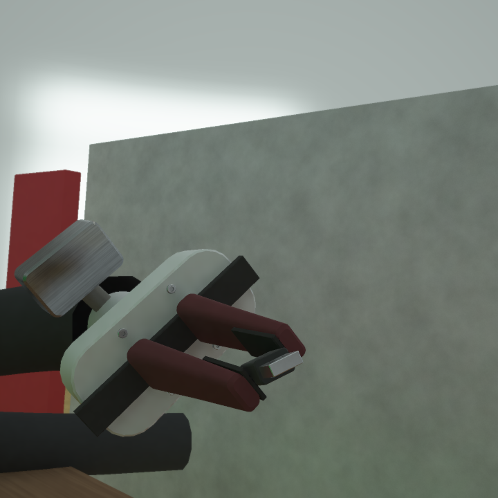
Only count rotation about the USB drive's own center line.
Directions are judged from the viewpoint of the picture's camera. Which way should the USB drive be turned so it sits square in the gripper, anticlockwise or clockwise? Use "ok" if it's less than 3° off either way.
Anticlockwise
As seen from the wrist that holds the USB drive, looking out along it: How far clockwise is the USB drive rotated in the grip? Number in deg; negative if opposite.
-20
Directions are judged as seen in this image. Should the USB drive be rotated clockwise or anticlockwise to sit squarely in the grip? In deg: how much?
20° anticlockwise
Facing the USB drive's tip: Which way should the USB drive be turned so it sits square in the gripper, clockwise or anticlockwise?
Anticlockwise
